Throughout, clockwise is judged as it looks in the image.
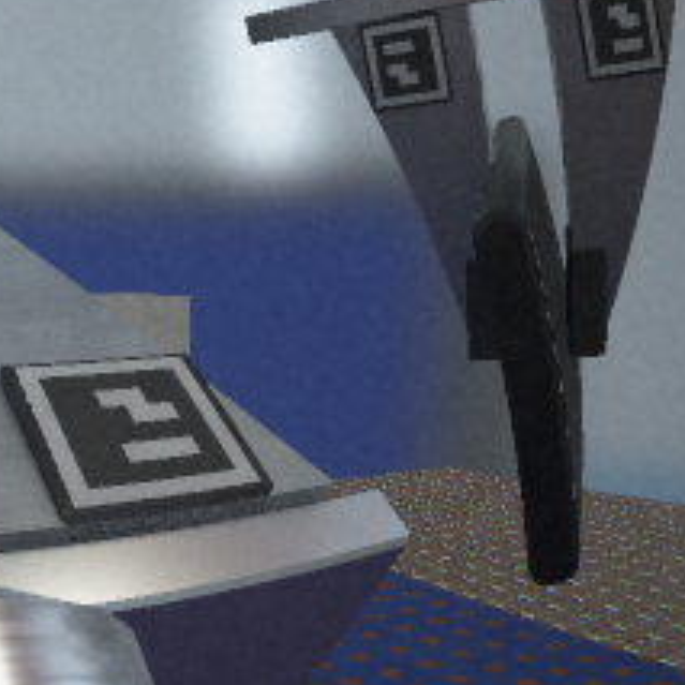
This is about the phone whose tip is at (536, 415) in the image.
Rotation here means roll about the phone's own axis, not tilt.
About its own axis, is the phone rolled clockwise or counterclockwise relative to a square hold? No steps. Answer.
counterclockwise
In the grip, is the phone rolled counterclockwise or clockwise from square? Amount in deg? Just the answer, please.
counterclockwise, 12 degrees
